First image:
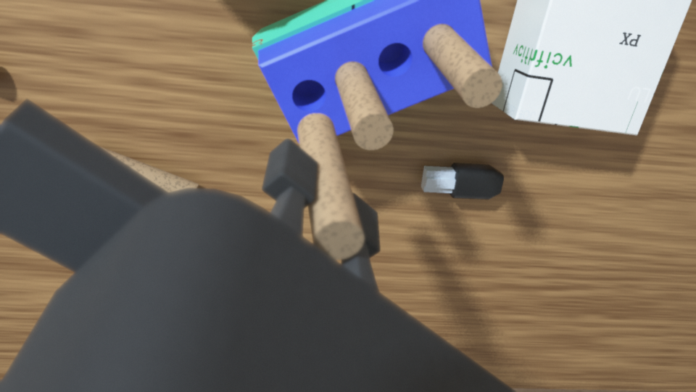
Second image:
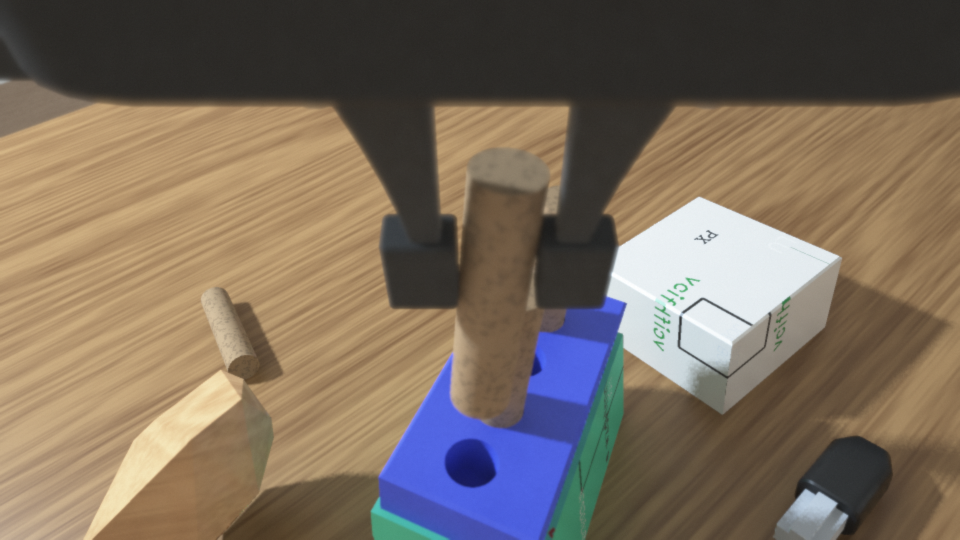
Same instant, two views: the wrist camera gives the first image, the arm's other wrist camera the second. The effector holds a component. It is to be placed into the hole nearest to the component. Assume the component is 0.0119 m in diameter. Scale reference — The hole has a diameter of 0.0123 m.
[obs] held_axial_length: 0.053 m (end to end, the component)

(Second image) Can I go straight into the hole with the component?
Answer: Yes. It's lined up and straight, so push it straight in.
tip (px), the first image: [316, 129]
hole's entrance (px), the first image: [309, 95]
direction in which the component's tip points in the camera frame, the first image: [-0.15, -0.59, 0.79]
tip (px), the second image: [480, 394]
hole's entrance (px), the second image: [471, 462]
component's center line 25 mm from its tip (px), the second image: [491, 306]
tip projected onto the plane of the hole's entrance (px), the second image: [471, 462]
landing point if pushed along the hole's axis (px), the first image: [309, 95]
